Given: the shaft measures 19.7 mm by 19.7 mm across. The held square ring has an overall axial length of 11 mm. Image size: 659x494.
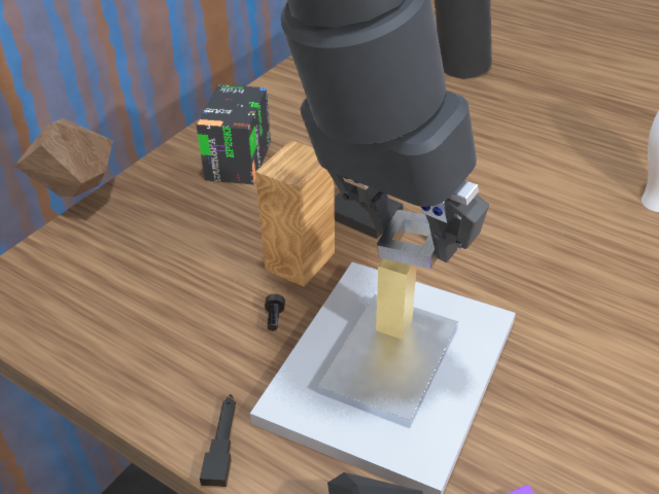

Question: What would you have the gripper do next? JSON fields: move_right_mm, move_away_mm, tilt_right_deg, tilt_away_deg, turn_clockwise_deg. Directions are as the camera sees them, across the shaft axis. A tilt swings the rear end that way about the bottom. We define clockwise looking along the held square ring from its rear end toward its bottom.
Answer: {"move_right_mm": -9.8, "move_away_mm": 5.5, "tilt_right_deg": 7, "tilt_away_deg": 1, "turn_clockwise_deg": 0}

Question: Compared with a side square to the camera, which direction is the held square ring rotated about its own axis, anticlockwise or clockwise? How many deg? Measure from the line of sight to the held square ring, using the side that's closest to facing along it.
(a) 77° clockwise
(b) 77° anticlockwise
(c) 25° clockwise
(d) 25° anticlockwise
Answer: c

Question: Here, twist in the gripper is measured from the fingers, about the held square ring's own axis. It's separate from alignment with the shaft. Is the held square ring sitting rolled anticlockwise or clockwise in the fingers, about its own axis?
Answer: Anticlockwise
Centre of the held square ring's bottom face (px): (414, 244)
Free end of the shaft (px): (398, 261)
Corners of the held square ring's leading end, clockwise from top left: (398, 221), (451, 232), (431, 269), (377, 257)
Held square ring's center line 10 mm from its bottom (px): (413, 232)
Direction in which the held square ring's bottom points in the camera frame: [0.15, 0.73, 0.66]
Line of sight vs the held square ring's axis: 48°
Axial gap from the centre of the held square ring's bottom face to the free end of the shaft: 20.0 mm
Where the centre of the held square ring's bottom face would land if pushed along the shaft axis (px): (412, 267)
